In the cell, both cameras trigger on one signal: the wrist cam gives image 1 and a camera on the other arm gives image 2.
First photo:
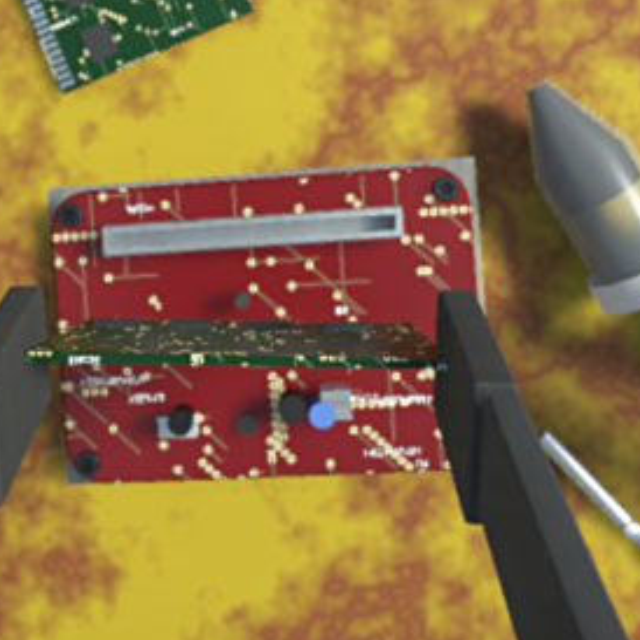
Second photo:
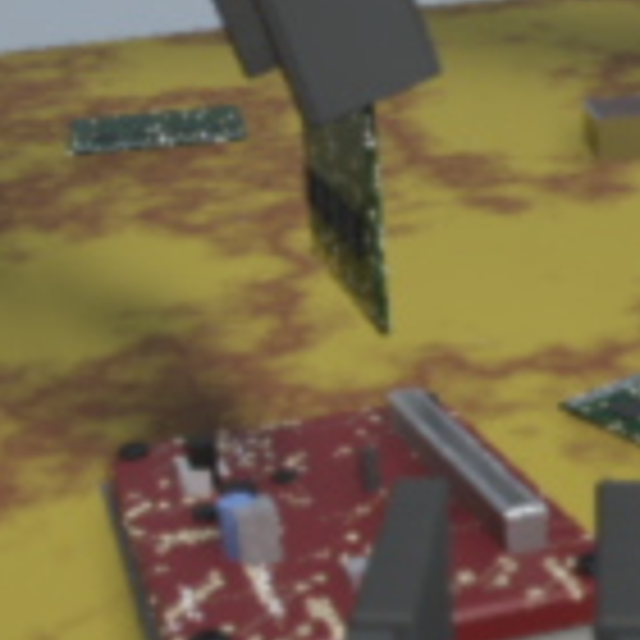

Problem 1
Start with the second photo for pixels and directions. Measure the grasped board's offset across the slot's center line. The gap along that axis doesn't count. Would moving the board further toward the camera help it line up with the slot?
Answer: No
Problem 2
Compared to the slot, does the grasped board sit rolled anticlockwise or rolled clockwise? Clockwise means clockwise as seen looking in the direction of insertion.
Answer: Clockwise
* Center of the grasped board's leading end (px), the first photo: (247, 323)
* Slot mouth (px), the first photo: (250, 231)
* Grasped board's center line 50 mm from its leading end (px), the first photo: (231, 359)
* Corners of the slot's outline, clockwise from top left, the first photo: (108, 233), (395, 213), (396, 230), (109, 249)
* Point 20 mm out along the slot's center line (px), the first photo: (246, 235)
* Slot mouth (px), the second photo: (456, 442)
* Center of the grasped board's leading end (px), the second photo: (346, 289)
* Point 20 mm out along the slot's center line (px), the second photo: (448, 333)
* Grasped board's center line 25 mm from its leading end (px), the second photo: (335, 141)
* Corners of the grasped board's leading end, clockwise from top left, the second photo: (312, 254), (321, 253), (388, 333), (378, 335)
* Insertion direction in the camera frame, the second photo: [0.08, 0.96, 0.27]
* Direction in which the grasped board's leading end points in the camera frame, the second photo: [0.06, 0.96, 0.26]
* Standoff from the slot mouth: 30.1 mm
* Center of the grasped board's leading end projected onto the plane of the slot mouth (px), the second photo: (362, 458)
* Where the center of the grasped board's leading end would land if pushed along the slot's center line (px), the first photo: (252, 307)
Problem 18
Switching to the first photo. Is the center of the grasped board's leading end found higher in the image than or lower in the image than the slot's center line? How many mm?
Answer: Lower, 17.0 mm
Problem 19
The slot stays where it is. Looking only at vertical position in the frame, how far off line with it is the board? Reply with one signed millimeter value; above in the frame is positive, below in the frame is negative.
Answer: -17.0 mm
